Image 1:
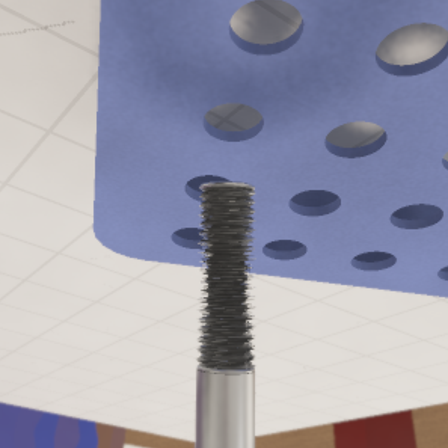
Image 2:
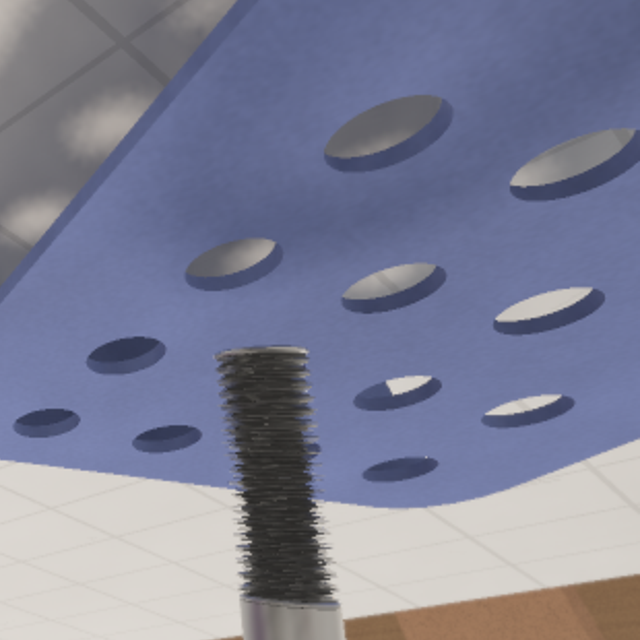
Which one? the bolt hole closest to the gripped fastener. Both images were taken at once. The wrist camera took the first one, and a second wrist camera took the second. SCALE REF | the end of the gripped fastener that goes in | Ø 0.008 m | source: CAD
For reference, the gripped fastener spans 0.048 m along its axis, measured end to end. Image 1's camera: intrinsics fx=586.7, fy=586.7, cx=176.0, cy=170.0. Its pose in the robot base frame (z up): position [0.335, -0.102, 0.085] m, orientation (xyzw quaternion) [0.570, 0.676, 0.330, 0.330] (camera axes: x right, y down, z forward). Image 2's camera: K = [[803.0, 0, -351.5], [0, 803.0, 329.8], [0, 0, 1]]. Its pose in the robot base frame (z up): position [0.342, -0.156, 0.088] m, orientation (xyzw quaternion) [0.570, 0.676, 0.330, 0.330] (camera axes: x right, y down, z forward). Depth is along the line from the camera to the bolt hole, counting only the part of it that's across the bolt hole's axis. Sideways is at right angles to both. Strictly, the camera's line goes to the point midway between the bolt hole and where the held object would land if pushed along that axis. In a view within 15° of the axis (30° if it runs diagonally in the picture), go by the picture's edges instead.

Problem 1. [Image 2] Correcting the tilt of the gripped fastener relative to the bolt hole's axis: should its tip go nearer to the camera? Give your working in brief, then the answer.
If it were straight, the gripped fastener would be seen about 62° from end-on
It's seen about 82° from end-on
Its tail end leans 82 - 62 = 20° further from the camera, so its tip points nearer to the camera
Answer: no
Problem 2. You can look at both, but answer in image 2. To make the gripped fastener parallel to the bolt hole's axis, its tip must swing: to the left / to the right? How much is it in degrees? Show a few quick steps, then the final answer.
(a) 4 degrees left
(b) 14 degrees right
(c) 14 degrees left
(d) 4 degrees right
Tip at [259, 350]
20 mm back along its center line: [283, 553]
If it were straight, that would be at [341, 541]
The difference has a component of 62.9 px to the left
At about 13.35 px/mm, that's 62.9 / 13.35 = 4.7 mm
Its tail end leans asin(4.7 / 20) = 14° that way, so its tip points to the right
Answer: c
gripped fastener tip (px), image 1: [227, 185]
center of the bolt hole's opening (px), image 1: [233, 123]
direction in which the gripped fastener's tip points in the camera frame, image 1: [0.03, -0.98, 0.18]
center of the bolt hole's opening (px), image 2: [232, 265]
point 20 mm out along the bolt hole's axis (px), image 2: [304, 429]
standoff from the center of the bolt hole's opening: 10.8 mm
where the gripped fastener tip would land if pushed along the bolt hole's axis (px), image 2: [224, 268]
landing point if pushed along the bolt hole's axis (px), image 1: [229, 125]
